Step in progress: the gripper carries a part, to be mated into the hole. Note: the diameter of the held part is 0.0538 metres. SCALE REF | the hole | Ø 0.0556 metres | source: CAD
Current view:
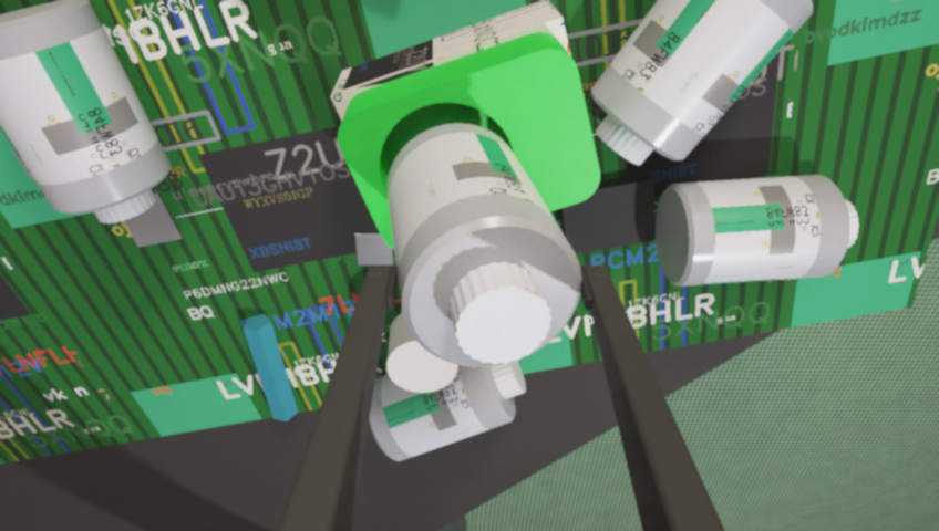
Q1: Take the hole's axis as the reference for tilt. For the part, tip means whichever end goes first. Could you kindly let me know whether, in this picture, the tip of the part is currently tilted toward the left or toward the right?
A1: The tip is tilted toward the left.

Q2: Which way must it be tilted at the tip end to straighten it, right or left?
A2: right

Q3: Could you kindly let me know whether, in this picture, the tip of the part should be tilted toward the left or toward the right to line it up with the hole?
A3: The tip should be tilted toward the right.

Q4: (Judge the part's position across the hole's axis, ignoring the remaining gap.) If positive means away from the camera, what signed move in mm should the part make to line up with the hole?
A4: -3.4 mm

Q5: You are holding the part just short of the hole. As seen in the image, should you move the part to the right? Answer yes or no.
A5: No
